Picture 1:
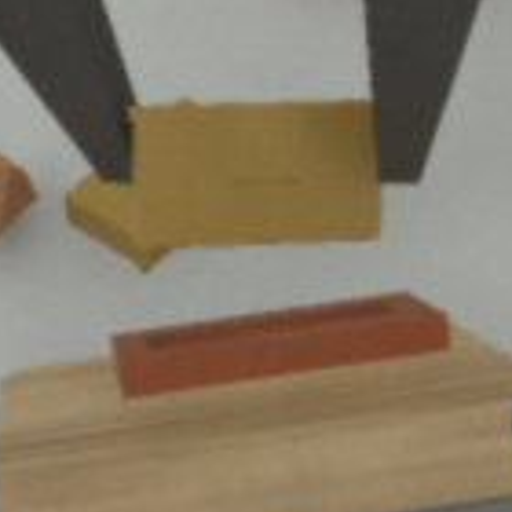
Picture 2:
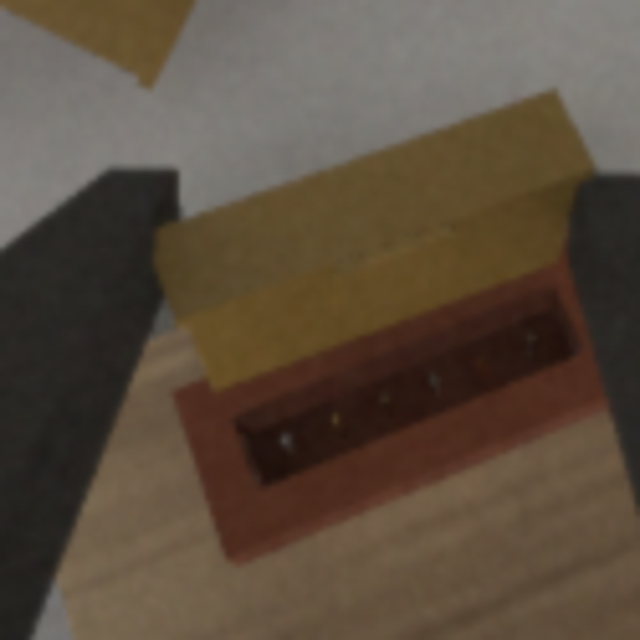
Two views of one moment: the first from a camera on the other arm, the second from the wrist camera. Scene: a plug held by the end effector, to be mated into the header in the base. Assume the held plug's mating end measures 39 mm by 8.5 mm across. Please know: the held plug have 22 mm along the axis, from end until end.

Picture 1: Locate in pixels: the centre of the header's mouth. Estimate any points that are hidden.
(271, 325)

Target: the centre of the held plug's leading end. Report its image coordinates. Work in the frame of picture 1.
(256, 241)

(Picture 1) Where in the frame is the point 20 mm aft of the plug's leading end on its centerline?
(256, 114)

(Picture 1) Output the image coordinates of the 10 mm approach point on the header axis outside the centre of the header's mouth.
(264, 262)

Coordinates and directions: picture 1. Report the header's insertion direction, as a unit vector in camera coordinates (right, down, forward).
[0.13, 0.96, 0.25]

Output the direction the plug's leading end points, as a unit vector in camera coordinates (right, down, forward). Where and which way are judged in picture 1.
[0.03, 0.97, 0.25]

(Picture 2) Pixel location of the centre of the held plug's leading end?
(376, 290)

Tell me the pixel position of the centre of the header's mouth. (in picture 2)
(408, 384)

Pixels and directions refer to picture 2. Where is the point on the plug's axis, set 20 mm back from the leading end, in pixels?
(373, 208)

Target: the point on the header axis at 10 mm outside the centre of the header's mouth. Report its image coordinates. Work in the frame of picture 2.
(399, 357)

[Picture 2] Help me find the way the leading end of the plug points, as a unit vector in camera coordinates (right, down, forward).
[0.00, 0.45, 0.89]

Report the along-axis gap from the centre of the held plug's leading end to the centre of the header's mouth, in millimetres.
12.4 mm

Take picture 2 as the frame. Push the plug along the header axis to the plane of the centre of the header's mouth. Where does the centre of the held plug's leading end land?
(388, 327)

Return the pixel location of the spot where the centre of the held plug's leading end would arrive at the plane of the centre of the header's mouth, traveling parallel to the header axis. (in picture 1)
(264, 315)

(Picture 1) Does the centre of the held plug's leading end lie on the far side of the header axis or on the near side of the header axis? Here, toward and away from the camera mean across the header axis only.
far side

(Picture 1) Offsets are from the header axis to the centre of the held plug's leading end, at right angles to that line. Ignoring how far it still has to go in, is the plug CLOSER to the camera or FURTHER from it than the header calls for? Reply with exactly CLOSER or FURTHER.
FURTHER

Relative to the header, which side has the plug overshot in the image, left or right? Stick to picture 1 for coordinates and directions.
Left

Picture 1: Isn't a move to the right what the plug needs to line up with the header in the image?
Yes

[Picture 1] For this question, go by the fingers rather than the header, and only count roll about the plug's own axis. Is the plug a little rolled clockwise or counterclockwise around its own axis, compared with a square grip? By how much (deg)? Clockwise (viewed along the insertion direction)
counterclockwise, 22°

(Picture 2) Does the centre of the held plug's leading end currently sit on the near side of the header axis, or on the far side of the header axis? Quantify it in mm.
far side, 7.1 mm

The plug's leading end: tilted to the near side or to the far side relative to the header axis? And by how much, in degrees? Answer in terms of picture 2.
0°

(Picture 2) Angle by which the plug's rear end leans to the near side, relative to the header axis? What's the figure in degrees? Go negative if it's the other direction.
0
